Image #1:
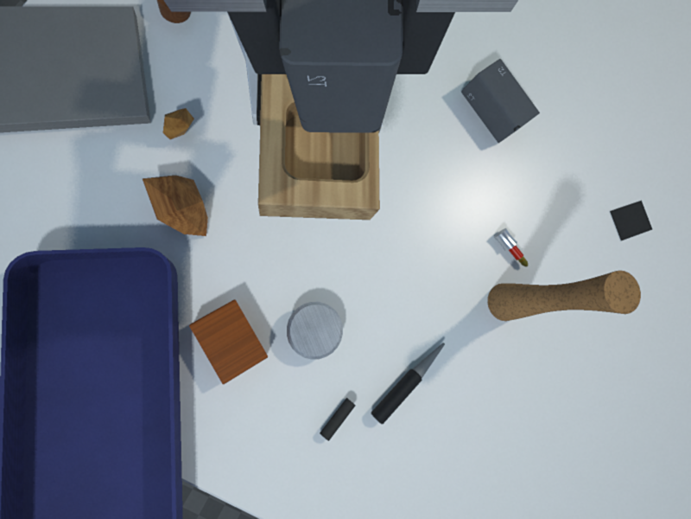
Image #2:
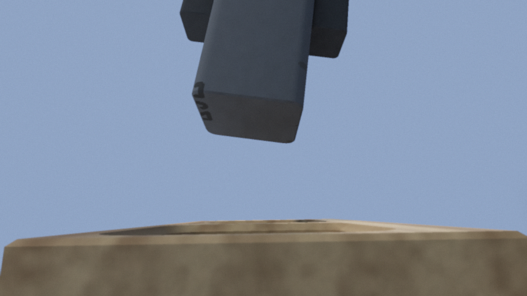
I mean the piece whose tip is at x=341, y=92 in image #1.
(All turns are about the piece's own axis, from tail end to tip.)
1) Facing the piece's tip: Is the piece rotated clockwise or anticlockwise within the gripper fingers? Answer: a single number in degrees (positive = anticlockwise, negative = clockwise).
1

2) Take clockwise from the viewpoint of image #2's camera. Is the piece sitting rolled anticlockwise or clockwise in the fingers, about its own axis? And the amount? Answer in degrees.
Anticlockwise, 1°
